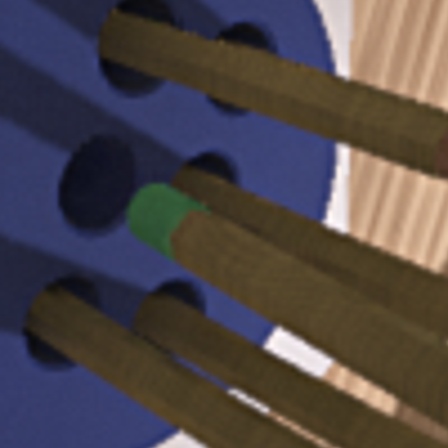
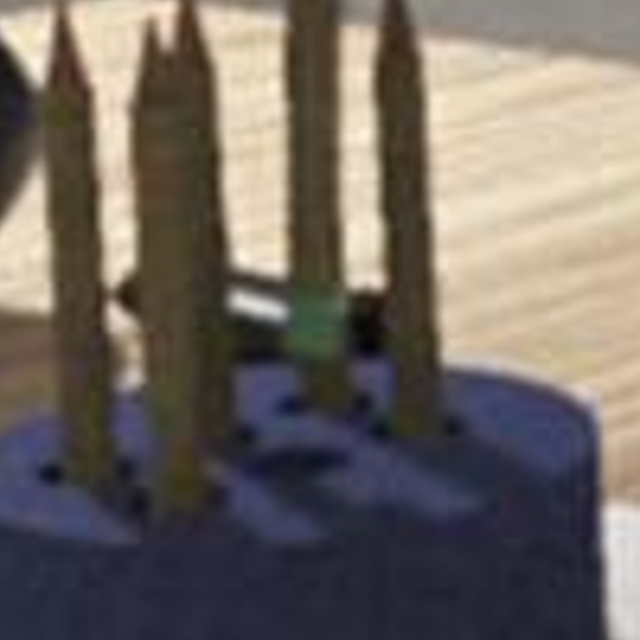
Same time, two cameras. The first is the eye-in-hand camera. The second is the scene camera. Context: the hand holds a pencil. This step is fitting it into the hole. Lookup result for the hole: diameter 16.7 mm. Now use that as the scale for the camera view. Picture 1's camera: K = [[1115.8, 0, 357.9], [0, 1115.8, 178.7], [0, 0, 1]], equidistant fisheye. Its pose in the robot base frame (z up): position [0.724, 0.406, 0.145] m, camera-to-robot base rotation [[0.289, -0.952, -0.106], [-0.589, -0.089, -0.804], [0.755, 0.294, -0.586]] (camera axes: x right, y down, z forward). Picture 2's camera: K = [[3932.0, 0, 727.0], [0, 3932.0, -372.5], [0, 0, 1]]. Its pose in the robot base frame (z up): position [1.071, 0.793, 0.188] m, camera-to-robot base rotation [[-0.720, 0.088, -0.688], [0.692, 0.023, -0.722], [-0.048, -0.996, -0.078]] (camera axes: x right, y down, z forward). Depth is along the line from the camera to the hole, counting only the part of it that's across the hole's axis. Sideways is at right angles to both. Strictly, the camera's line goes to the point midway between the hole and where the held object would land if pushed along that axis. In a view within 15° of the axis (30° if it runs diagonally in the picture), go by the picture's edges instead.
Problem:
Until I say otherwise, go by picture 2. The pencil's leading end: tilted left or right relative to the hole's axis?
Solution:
left
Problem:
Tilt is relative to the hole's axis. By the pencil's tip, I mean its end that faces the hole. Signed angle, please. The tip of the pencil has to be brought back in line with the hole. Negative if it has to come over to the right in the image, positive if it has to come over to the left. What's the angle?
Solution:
-3.6°
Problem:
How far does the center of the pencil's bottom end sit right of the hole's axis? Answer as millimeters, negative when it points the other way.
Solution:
+3
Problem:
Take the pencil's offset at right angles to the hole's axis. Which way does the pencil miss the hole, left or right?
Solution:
right
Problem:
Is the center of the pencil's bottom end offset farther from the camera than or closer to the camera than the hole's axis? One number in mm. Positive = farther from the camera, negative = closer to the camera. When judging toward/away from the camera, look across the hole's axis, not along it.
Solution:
-6
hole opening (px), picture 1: [101, 186]
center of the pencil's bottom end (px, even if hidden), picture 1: [148, 209]
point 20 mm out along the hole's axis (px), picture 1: [179, 224]
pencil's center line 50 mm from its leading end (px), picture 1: [392, 353]
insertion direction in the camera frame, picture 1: [-0.76, -0.29, 0.59]
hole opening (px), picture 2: [301, 460]
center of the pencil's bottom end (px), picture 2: [311, 353]
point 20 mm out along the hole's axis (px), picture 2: [294, 340]
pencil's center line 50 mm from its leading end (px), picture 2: [314, 47]
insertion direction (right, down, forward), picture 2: [0.05, 1.00, 0.08]
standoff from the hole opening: 19 mm
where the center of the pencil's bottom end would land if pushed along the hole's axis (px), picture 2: [318, 470]
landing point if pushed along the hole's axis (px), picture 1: [73, 172]
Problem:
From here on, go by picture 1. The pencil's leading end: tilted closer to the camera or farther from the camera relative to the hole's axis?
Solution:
farther
